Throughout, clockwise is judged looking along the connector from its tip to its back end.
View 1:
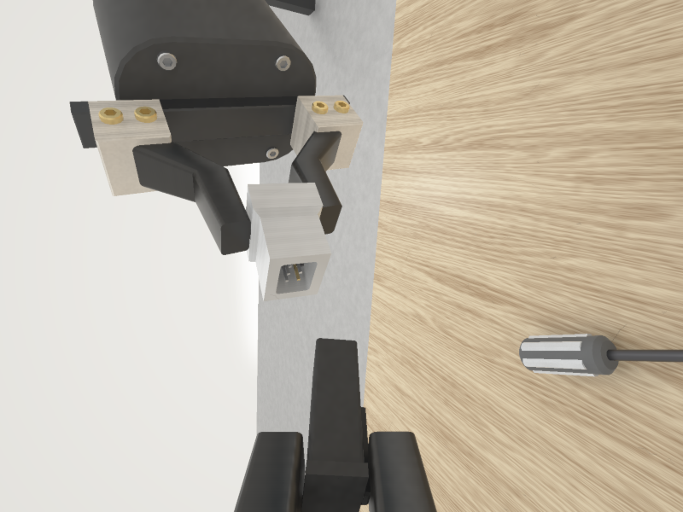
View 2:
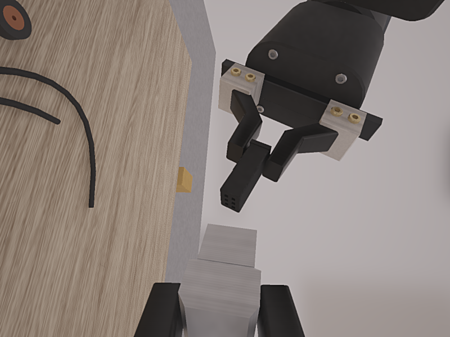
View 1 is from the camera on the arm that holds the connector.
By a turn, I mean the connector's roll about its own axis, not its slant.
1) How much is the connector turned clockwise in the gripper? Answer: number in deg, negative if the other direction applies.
-6
